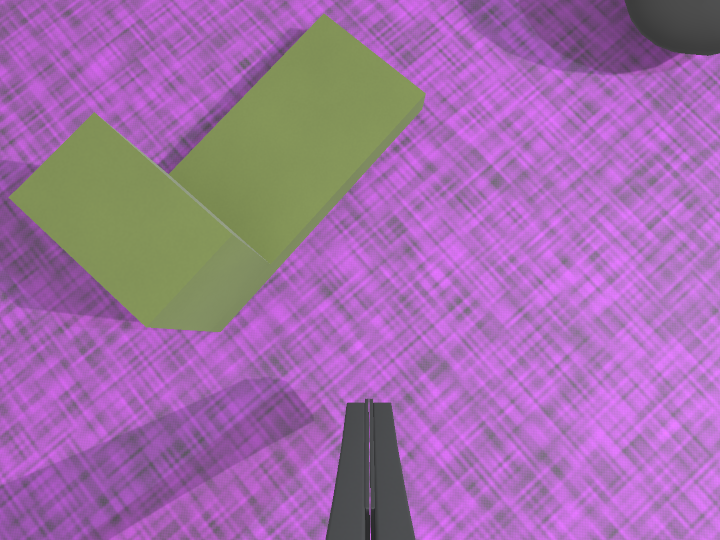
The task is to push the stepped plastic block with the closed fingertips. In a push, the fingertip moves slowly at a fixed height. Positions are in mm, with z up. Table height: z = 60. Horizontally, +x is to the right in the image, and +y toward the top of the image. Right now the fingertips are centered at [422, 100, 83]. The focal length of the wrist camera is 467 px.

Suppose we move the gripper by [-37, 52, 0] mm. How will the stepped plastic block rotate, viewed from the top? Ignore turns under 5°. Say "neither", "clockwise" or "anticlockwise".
neither

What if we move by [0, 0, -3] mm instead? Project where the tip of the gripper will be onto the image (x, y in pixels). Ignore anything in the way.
[369, 416]
